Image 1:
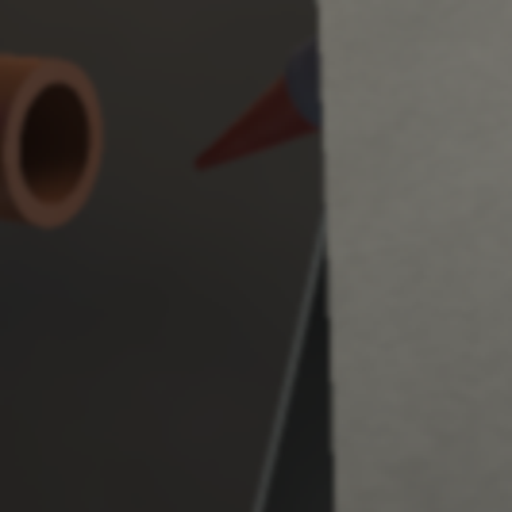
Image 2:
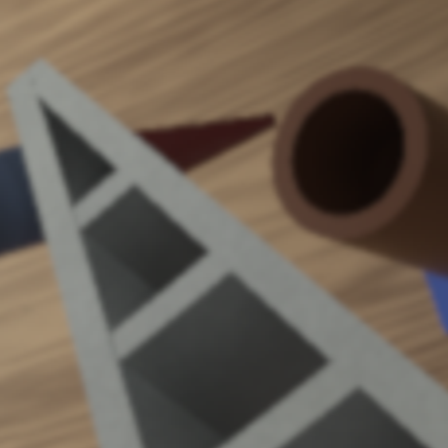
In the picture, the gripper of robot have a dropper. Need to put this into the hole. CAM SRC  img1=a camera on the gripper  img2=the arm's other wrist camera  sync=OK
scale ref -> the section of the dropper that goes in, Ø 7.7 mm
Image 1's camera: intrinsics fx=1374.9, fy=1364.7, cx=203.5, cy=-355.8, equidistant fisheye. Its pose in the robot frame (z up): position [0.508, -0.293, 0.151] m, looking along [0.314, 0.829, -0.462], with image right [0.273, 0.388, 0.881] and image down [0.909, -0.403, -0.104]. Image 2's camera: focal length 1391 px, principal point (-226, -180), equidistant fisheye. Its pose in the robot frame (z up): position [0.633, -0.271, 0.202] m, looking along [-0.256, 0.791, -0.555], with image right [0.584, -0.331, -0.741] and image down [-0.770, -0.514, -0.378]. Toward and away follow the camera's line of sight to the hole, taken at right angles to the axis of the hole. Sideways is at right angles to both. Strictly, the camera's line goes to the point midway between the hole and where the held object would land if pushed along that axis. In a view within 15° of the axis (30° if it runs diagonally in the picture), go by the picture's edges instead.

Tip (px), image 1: (199, 164)
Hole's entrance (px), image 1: (55, 143)
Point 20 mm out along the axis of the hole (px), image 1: (207, 157)
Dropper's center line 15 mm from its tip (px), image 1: (281, 114)
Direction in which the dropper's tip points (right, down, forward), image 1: [-0.56, 0.60, 0.57]
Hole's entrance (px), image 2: (347, 151)
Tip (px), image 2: (272, 120)
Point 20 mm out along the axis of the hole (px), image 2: (263, 113)
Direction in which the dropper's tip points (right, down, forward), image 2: [0.94, -0.14, 0.32]
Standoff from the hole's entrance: 19.5 mm
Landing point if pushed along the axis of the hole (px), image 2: (353, 157)
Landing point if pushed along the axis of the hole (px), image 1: (51, 150)
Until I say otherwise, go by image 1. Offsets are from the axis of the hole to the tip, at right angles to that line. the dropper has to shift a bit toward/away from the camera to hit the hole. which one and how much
away, 0.7 mm
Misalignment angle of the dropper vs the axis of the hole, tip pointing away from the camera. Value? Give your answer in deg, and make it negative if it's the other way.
27
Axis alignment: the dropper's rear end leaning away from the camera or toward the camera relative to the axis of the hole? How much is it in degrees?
27 degrees toward
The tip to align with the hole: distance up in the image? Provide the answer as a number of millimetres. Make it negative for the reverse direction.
0.9
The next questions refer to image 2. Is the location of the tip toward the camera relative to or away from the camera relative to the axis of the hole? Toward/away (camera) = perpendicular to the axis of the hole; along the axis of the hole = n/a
Toward
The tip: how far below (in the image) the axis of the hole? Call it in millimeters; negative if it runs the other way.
0.3
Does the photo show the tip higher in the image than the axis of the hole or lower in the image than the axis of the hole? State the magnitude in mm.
0.3 mm lower
